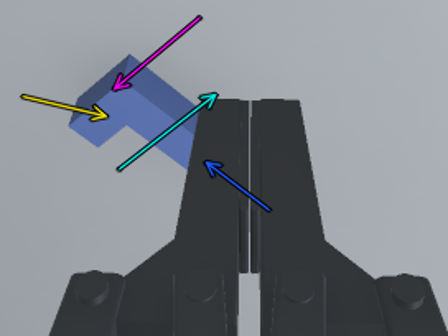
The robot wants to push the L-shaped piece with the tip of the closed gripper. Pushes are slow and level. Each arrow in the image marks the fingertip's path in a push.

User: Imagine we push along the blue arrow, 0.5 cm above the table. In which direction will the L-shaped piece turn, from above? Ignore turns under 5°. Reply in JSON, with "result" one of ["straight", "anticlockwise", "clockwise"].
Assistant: {"result": "straight"}
